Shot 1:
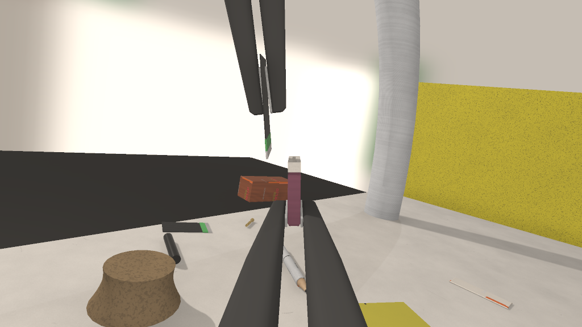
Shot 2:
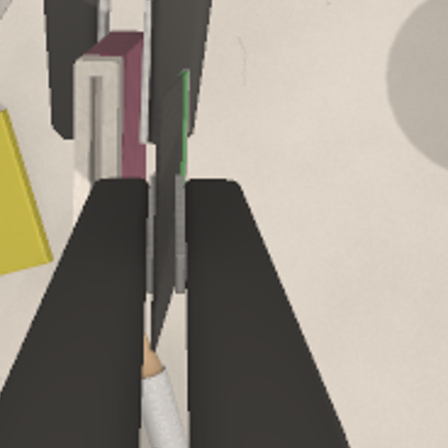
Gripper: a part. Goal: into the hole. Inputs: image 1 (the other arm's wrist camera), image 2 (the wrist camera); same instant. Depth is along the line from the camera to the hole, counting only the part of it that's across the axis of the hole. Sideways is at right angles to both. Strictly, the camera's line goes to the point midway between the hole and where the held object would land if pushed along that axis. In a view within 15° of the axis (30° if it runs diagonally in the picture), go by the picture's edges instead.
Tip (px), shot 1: x=269, y=153
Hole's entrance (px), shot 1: x=294, y=159
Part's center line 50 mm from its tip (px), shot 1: x=262, y=57
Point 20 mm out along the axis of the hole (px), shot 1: x=294, y=122
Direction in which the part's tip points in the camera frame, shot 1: [0.05, 0.97, 0.22]
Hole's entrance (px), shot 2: x=95, y=171
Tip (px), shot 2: x=184, y=164
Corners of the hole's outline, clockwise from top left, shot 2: x=91, y=77, x=101, y=77, x=99, y=263, x=88, y=263
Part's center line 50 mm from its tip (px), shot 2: x=156, y=225
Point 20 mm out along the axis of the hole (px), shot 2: x=68, y=206
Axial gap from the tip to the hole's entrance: 3 mm
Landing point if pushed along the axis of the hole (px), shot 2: x=186, y=159
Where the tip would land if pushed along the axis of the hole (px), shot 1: x=269, y=159
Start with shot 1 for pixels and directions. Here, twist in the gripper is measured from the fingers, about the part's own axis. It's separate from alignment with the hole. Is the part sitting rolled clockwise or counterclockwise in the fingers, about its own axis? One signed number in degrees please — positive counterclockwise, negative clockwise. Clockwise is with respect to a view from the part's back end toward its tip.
-1
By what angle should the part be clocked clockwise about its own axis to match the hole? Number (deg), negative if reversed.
0
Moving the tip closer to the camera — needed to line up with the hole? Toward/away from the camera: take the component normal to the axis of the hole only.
No
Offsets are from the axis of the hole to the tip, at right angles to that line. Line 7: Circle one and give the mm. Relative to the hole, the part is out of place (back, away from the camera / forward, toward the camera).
Forward, toward the camera, 2 mm
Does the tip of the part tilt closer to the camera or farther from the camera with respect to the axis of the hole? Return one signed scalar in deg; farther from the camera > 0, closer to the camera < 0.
6
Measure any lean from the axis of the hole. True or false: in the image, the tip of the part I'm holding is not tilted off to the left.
True
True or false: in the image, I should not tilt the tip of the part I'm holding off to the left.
False
